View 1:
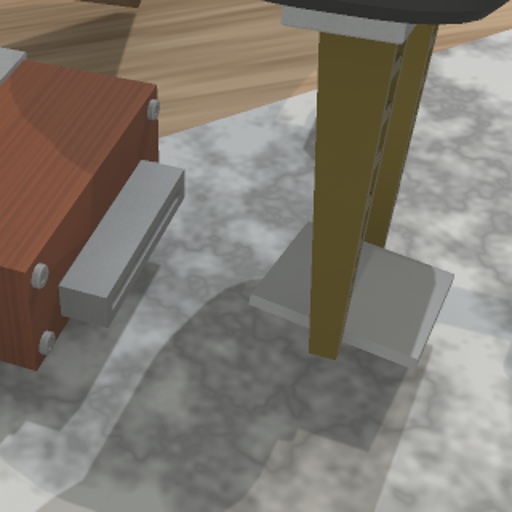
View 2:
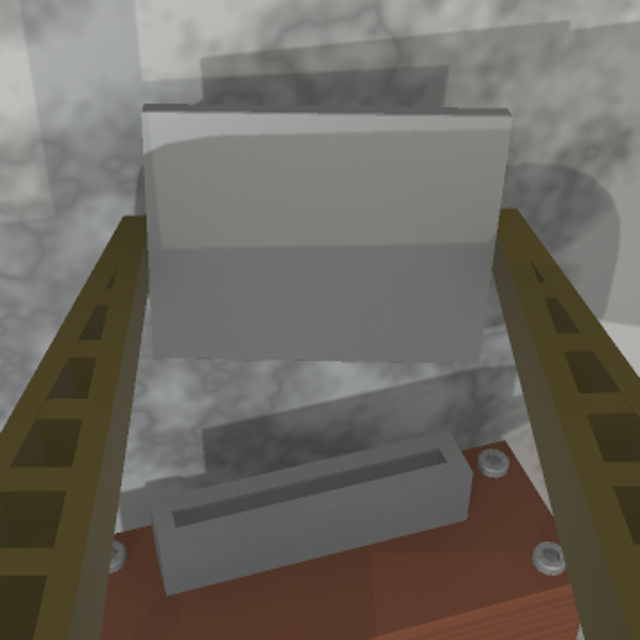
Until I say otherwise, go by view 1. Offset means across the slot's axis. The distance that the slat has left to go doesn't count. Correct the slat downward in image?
Yes
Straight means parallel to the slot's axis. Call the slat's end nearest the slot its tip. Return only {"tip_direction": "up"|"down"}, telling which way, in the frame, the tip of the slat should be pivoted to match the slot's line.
{"tip_direction": "down"}
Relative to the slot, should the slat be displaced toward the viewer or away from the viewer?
Away from the viewer
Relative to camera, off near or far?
Near
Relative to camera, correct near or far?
Far
